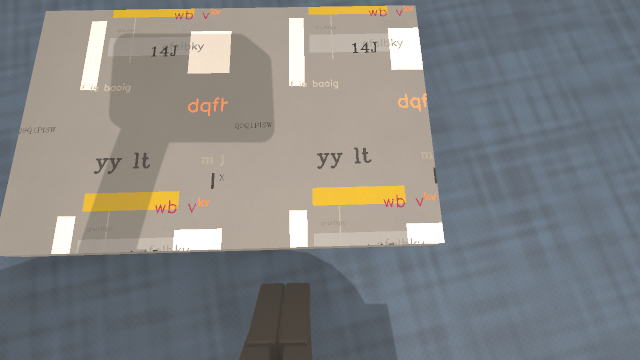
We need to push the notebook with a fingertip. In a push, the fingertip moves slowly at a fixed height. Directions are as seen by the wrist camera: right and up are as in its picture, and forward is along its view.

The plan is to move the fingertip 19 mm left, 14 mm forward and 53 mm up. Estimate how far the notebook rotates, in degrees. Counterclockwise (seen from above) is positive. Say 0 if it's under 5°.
0

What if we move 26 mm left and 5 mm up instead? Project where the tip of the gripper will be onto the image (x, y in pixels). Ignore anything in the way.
(207, 296)
